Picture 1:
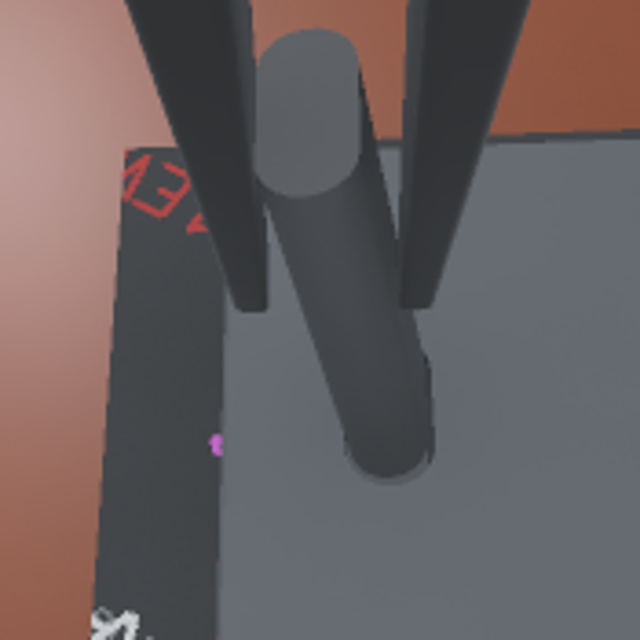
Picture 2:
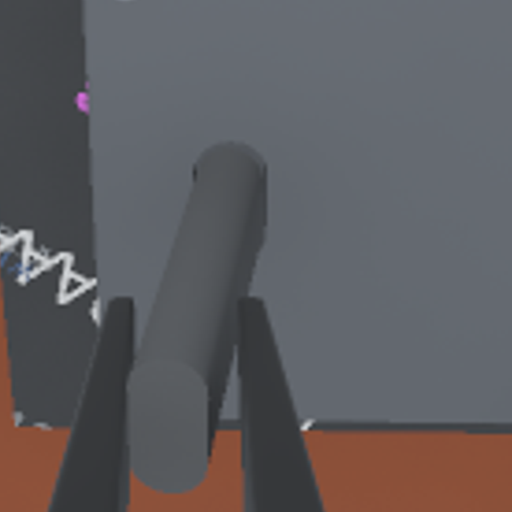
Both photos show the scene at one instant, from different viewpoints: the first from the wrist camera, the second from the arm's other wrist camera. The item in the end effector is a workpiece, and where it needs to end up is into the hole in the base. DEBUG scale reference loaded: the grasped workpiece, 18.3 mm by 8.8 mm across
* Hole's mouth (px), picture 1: [388, 407]
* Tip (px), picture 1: [387, 404]
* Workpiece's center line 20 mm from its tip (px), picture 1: [360, 304]
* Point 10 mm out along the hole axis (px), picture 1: [388, 361]
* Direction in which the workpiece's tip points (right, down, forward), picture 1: [0.17, 0.51, 0.84]
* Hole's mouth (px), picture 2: [230, 204]
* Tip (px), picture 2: [229, 208]
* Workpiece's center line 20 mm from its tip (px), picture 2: [207, 287]
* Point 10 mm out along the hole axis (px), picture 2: [229, 243]
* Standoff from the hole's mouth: 0.001 m
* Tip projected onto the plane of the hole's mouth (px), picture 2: [229, 205]
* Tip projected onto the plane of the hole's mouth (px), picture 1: [387, 408]
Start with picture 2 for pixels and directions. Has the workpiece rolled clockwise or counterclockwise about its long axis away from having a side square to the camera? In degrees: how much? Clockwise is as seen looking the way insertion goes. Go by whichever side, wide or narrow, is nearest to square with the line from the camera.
13° counterclockwise
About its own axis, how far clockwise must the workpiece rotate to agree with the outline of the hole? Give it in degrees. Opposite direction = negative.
0
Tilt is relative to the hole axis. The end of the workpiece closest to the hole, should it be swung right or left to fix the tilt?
It should be swung left.
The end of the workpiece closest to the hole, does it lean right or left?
It leans right.
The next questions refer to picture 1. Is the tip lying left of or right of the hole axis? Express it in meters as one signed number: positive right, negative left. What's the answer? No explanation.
0.000
